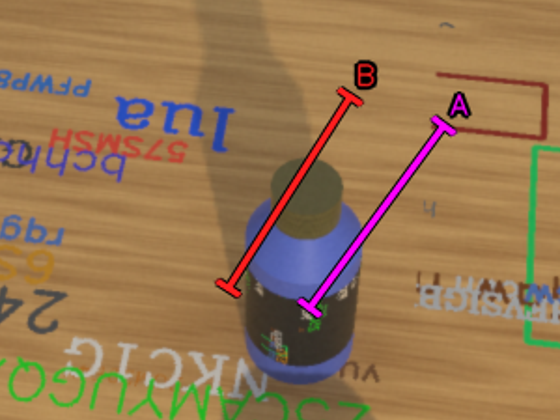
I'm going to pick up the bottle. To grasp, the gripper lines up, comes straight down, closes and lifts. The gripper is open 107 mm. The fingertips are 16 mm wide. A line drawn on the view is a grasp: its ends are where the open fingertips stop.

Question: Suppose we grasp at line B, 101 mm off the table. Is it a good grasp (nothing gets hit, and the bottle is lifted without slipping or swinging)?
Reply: Yes.
